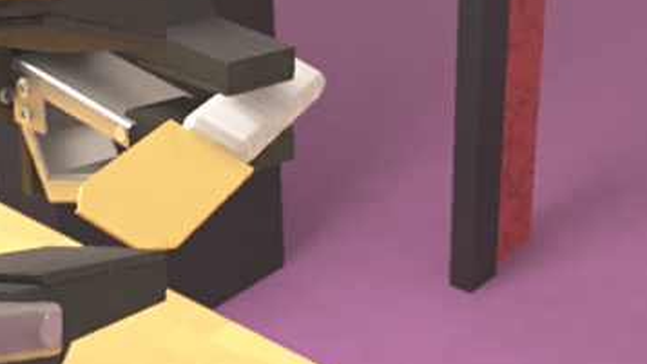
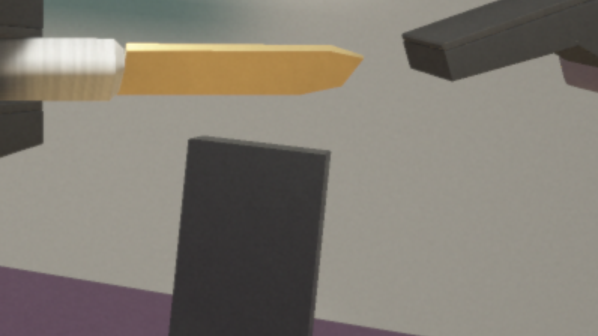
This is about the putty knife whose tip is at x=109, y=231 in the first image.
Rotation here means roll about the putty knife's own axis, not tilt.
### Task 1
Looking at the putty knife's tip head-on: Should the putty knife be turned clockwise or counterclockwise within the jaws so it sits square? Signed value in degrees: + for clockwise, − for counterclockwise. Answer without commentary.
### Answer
-24

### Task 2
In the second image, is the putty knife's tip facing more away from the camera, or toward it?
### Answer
Away

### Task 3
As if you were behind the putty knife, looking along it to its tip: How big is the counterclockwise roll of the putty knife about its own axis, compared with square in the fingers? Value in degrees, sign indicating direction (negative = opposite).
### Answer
24

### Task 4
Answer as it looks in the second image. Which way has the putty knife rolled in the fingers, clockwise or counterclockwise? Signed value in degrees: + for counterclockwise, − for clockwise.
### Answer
24

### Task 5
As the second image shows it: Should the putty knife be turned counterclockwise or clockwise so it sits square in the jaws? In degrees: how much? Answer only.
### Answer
24° clockwise
